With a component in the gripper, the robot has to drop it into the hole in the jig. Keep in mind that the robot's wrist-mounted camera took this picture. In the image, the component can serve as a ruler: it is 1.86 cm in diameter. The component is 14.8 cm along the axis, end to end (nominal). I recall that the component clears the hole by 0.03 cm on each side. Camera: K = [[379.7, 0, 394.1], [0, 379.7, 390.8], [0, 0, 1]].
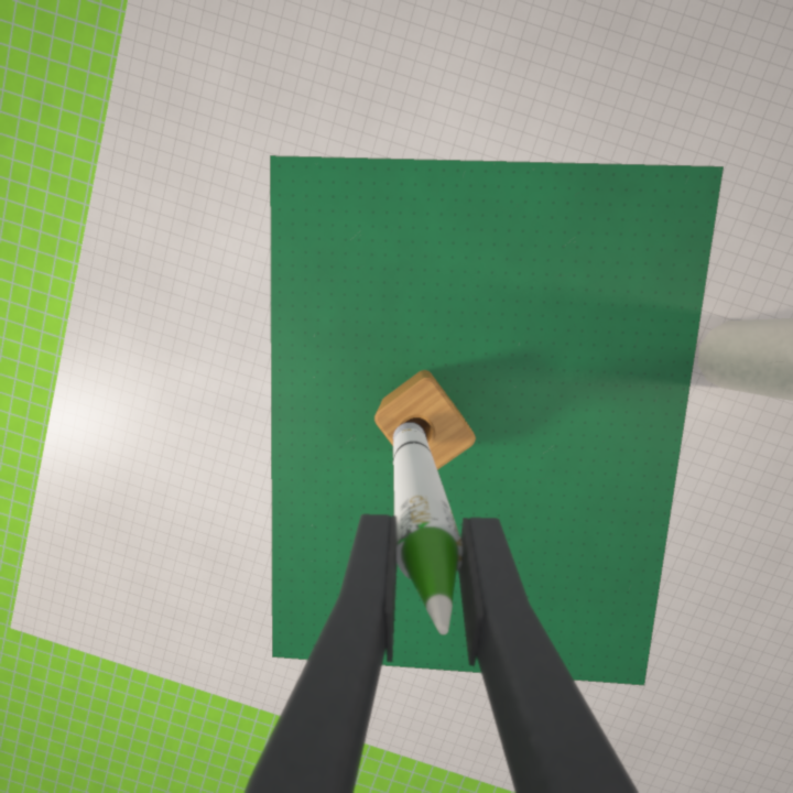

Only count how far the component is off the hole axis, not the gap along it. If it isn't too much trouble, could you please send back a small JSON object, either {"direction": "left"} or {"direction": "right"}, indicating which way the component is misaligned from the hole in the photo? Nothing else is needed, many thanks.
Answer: {"direction": "left"}
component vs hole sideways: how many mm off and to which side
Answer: 4.6 mm, left
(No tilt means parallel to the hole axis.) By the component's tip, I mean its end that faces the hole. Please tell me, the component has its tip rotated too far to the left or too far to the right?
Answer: Too far to the left.
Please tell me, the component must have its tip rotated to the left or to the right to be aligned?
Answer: To the right.
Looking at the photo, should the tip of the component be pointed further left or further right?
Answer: It should be pointed further right.
